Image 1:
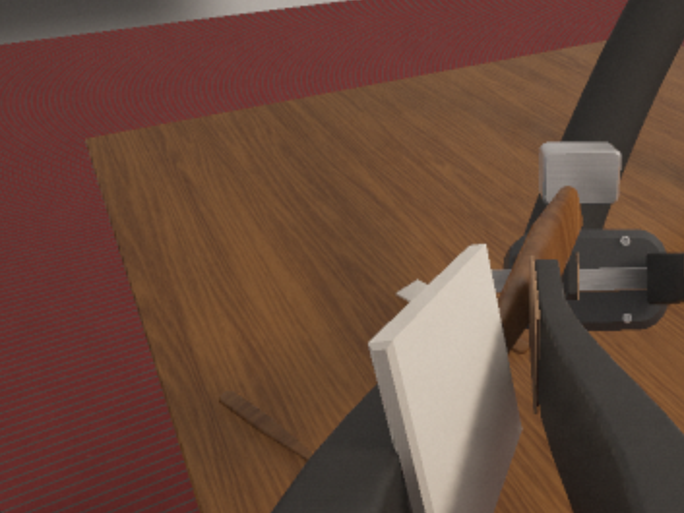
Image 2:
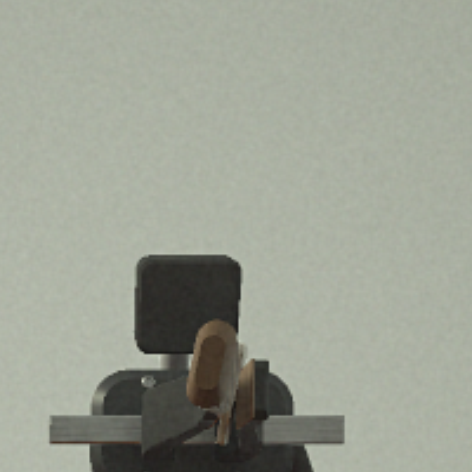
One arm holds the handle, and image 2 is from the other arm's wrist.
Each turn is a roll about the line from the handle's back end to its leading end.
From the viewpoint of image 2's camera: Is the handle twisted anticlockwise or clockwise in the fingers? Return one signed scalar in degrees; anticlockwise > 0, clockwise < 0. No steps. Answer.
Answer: -11
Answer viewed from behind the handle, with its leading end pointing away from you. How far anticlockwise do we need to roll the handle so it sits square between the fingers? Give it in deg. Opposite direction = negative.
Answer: -11
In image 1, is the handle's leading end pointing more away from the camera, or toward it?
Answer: Away
